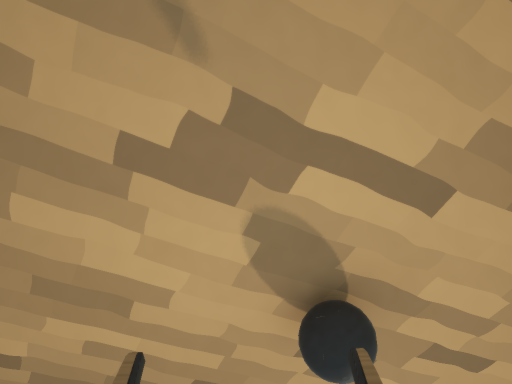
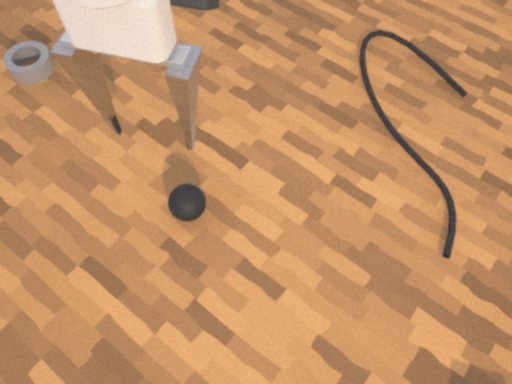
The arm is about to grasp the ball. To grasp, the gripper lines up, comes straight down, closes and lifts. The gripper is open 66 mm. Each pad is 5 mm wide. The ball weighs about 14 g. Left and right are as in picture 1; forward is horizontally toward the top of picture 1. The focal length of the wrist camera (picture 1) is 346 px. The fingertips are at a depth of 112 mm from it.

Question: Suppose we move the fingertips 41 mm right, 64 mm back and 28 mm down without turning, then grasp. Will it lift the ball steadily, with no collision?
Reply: No
